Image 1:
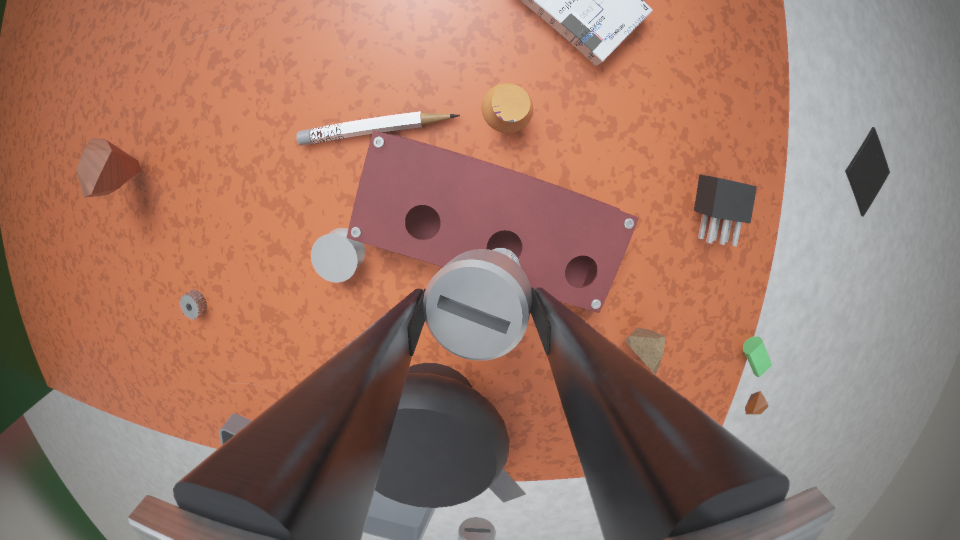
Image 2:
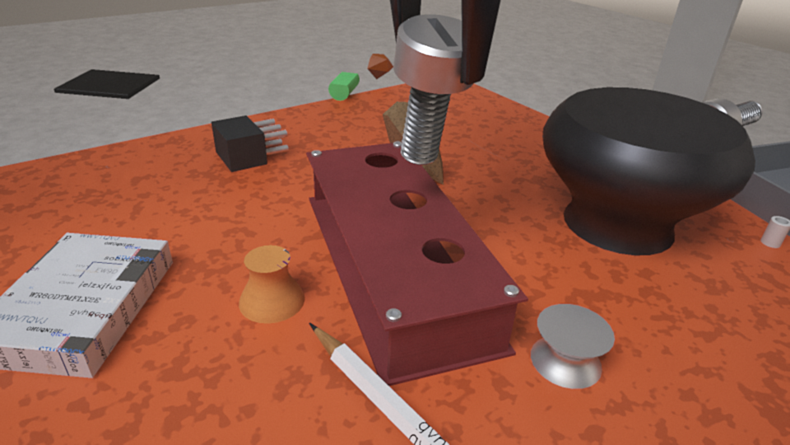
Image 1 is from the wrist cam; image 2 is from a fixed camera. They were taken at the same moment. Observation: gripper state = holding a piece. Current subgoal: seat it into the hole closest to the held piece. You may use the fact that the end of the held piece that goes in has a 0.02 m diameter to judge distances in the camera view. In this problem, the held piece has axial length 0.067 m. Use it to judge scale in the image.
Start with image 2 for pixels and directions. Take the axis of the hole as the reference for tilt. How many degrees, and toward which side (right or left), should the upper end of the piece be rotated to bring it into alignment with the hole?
5° to the left

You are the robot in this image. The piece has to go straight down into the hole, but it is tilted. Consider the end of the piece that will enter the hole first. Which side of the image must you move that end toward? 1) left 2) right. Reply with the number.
2

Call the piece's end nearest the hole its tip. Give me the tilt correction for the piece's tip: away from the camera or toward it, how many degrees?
Toward the camera, 11°

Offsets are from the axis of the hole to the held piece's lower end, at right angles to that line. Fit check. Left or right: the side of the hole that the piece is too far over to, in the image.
Right

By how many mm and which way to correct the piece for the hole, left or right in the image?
4 mm left

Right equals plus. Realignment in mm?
-4 mm

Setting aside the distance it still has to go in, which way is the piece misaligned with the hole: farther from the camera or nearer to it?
Nearer
